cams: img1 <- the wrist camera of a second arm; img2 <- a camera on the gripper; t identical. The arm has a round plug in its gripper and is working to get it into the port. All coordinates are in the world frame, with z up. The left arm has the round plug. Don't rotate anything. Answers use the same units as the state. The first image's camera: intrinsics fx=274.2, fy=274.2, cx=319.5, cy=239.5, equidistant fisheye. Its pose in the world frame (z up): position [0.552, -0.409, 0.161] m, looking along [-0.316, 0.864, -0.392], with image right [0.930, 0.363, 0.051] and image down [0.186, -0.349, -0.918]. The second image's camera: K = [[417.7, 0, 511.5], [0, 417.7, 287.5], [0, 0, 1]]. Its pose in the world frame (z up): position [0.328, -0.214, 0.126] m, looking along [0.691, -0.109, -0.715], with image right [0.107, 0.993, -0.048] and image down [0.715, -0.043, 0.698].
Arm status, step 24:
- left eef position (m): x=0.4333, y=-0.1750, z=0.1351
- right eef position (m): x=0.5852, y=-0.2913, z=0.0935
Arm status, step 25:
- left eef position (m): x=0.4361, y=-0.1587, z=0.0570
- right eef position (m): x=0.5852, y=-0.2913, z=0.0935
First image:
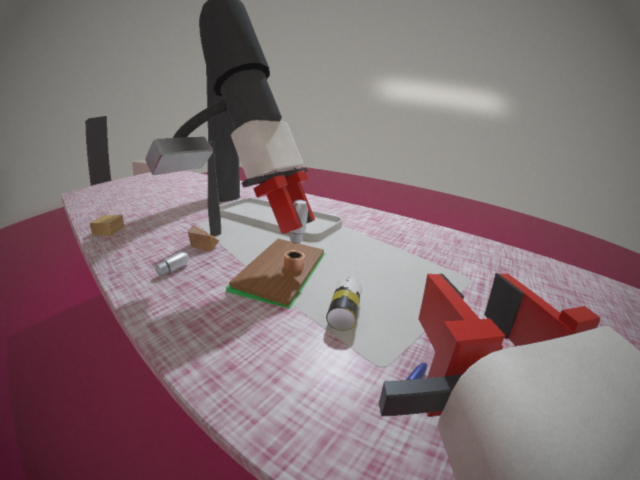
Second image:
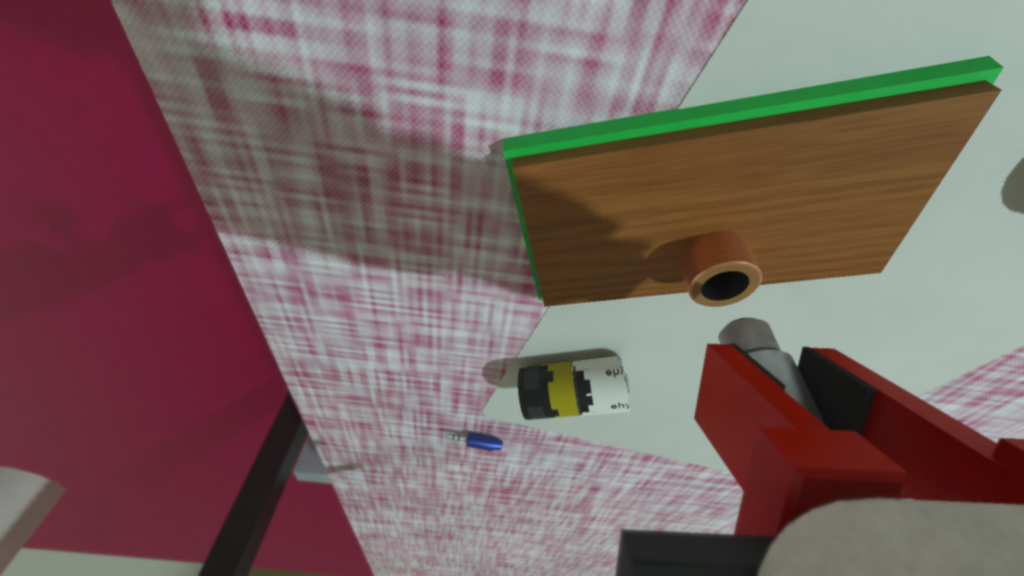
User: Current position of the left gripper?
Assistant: x=0.4361, y=-0.1587, z=0.0570
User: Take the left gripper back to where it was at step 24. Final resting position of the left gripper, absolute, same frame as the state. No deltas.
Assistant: x=0.4333, y=-0.1750, z=0.1351
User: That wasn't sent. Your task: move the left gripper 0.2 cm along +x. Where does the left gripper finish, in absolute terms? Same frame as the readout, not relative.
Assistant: x=0.4381, y=-0.1587, z=0.0570
